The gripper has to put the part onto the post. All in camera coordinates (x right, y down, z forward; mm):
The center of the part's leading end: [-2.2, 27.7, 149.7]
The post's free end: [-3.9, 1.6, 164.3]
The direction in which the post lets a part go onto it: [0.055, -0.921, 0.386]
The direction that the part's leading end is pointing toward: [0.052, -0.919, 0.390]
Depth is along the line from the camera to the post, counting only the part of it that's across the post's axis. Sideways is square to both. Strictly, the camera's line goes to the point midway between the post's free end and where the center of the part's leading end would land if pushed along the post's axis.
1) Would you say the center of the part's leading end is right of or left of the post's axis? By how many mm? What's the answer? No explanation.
right, 3.3 mm
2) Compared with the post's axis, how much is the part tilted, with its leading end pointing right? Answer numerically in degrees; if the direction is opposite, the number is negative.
0
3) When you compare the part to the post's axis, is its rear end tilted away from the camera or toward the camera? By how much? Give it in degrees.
0 degrees
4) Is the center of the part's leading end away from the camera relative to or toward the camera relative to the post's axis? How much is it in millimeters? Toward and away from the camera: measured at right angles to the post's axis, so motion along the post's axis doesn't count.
toward, 3.5 mm
